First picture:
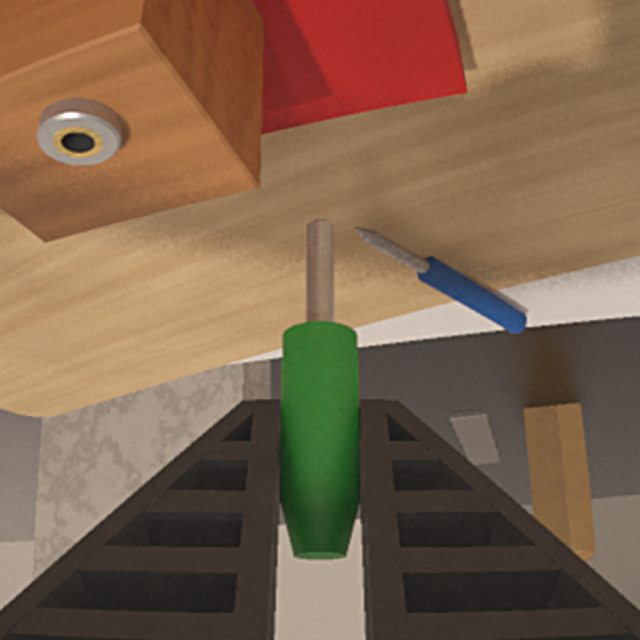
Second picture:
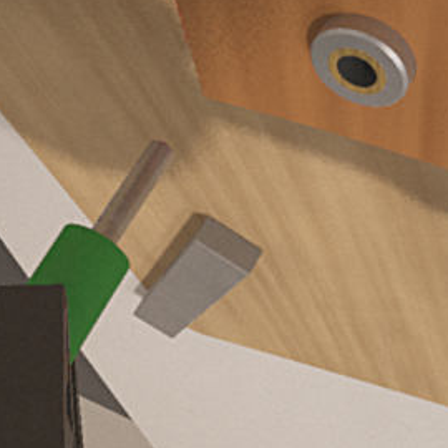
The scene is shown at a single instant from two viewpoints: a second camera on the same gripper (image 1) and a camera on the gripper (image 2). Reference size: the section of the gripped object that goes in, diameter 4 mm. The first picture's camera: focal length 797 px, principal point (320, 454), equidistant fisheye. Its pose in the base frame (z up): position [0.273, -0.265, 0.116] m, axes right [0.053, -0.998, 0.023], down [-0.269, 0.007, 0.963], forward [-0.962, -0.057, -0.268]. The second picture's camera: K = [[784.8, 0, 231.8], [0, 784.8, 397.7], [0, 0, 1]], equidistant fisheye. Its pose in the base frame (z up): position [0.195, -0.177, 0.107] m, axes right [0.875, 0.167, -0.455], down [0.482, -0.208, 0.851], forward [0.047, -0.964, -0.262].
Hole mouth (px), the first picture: (78, 142)
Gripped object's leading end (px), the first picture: (320, 223)
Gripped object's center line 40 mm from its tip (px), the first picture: (320, 496)
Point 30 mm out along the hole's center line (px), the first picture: (49, 359)
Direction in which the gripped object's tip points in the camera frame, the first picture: [0.00, -0.96, 0.27]
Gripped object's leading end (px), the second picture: (163, 147)
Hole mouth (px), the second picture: (356, 71)
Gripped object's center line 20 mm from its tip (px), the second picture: (88, 260)
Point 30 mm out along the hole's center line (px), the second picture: (222, 305)
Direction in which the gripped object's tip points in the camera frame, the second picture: [0.45, -0.85, 0.28]
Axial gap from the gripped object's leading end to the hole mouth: 1.5 mm
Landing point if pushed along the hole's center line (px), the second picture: (169, 139)
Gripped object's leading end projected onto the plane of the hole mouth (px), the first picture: (319, 215)
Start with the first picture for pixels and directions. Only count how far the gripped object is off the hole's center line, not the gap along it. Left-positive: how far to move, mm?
33.3 mm
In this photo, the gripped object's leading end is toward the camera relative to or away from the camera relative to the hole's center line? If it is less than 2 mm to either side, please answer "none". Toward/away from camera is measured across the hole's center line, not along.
Away
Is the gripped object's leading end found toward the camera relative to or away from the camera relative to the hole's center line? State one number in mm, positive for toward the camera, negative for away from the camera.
-15.2
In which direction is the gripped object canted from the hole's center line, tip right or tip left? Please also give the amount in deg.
Right, 1.3 degrees
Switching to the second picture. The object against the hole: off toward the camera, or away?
away
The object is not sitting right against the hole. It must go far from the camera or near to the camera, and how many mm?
Near to the camera, by 33.8 mm.
